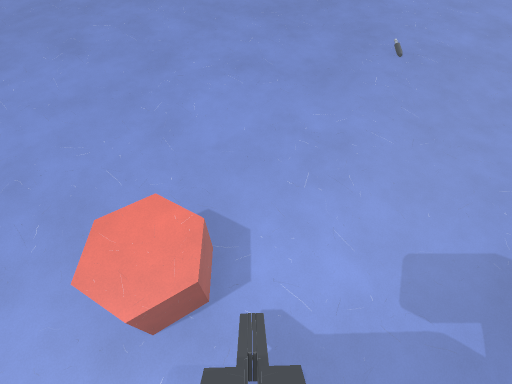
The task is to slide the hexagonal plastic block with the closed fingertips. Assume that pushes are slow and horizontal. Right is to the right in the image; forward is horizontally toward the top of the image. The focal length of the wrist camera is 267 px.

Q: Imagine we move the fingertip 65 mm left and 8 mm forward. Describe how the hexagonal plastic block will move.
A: It slides, and turns clockwise by about 30° (seen from above).

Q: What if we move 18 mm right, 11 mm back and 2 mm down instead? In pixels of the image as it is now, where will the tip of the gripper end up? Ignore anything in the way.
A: (284, 347)

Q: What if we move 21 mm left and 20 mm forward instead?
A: (217, 287)

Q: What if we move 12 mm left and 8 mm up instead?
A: (228, 321)
